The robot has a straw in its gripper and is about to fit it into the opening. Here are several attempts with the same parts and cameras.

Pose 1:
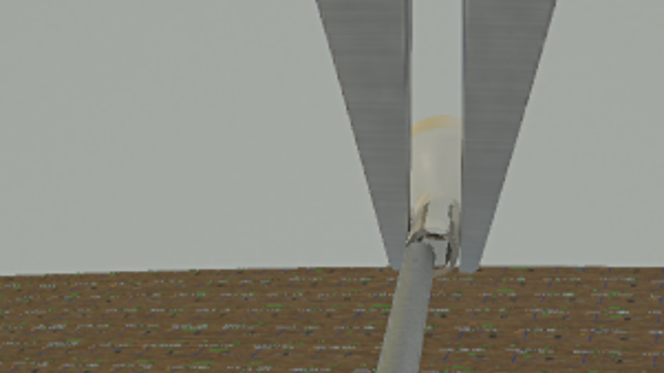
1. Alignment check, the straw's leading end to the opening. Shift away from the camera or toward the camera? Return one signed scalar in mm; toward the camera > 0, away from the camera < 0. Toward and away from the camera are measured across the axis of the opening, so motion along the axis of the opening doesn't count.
+0.8
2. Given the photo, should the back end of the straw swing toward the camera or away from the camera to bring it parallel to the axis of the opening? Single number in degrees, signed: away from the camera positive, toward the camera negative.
0
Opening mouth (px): (432, 251)
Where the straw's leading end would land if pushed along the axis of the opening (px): (420, 252)
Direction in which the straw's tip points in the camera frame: [0.13, -0.47, 0.87]

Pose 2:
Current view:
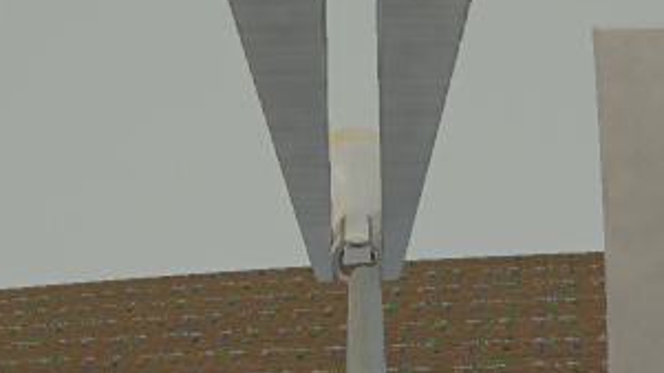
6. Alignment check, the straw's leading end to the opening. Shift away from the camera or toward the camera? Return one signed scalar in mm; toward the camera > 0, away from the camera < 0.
+0.9
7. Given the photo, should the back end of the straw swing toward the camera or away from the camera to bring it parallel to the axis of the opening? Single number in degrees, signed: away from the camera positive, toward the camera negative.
+4
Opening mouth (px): (357, 261)
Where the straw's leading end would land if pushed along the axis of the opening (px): (364, 264)
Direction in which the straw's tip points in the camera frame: [0.01, -0.42, 0.91]

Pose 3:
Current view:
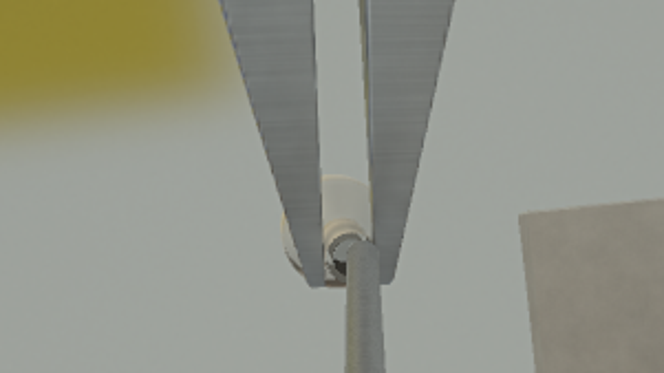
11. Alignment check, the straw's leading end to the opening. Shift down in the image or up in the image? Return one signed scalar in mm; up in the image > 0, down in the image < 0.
-1.7
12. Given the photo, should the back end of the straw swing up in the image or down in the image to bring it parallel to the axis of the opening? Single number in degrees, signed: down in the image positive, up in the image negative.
-13
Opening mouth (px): (351, 258)
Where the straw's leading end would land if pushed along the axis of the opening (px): (360, 251)
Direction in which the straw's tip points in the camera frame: [0.01, -0.48, 0.88]

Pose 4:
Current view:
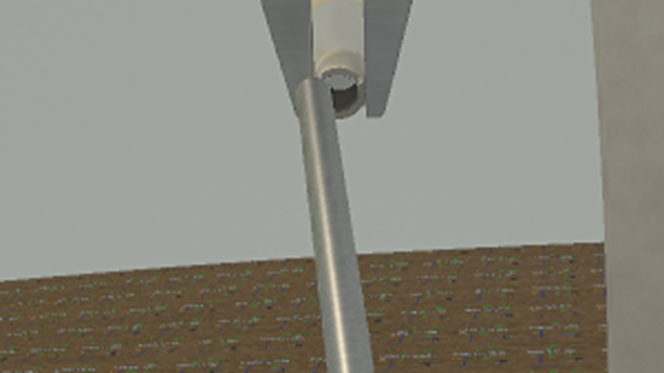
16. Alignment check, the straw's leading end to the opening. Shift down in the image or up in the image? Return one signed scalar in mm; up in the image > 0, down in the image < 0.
-5.7
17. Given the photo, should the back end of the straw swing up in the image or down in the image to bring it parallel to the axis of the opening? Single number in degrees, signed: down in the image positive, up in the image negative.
-24
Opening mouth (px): (339, 93)
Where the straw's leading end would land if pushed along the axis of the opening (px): (316, 72)
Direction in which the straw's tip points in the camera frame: [-0.10, -0.79, 0.60]

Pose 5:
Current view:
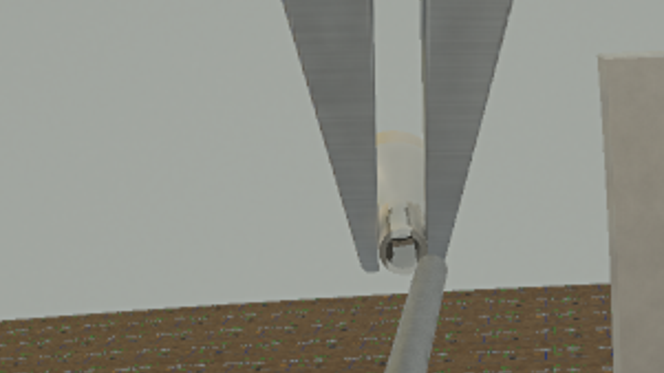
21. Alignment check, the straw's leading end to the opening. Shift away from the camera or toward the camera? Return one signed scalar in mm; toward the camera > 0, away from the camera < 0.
-2.5
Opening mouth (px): (403, 251)
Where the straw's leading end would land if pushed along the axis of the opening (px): (425, 239)
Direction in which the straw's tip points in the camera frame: [0.16, -0.44, 0.88]

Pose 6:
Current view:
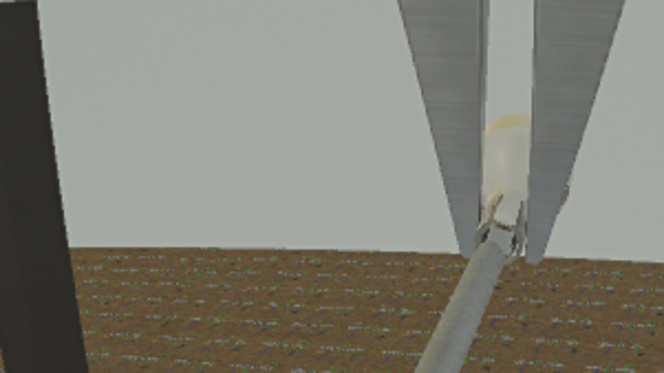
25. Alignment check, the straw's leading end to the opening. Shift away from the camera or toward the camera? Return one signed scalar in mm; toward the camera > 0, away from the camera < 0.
-5.2
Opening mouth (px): (499, 242)
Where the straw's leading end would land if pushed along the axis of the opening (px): (499, 224)
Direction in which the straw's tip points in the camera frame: [0.29, -0.47, 0.84]

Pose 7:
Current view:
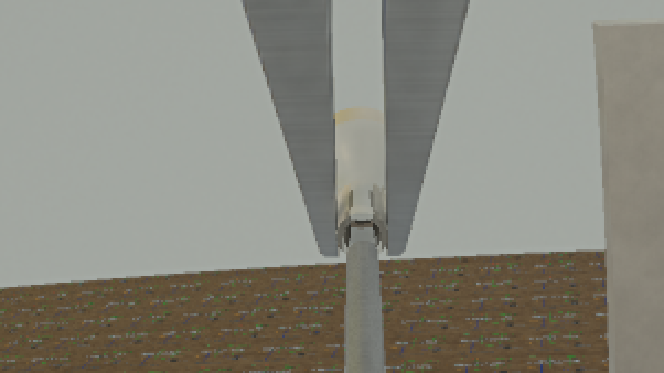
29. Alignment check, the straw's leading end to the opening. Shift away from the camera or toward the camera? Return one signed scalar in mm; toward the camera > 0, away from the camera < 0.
0.0
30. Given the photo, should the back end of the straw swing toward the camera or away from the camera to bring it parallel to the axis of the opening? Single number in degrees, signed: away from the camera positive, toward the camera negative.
0
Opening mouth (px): (362, 236)
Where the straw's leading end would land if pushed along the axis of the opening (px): (362, 236)
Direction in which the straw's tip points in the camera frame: [0.01, -0.48, 0.88]

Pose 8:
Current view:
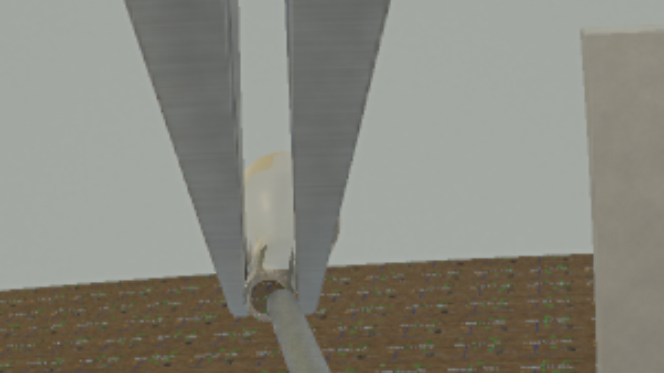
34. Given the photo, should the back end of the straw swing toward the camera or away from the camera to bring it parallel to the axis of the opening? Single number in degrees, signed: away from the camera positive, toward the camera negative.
+9
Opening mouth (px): (269, 297)
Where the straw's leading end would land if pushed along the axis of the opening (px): (282, 299)
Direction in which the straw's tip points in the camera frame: [-0.18, -0.36, 0.91]
